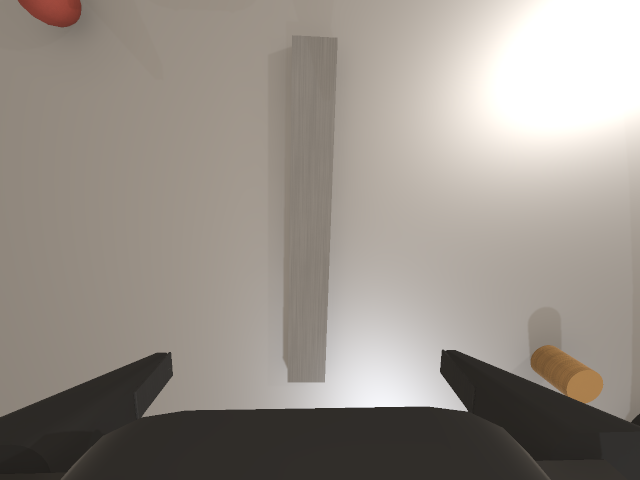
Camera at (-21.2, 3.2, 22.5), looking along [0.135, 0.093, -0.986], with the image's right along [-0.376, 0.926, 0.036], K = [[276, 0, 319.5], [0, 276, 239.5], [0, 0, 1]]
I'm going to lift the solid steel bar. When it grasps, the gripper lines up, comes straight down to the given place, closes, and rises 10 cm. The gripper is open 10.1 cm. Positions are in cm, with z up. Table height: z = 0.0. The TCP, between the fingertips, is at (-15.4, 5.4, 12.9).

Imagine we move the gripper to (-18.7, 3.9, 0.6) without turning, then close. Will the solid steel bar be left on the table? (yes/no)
no

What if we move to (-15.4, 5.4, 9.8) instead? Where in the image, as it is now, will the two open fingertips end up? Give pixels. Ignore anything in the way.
(204, 324) and (410, 323)

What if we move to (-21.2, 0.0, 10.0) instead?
(123, 165) and (358, 168)

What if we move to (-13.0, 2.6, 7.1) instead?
(160, 322) and (334, 321)

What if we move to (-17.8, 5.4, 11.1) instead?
(211, 287) and (445, 287)

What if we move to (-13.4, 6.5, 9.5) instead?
(213, 361) and (410, 359)

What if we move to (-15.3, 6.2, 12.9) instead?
(190, 372) and (456, 369)

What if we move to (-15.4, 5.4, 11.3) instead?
(190, 341) and (423, 339)

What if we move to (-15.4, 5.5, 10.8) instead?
(196, 334) and (419, 333)
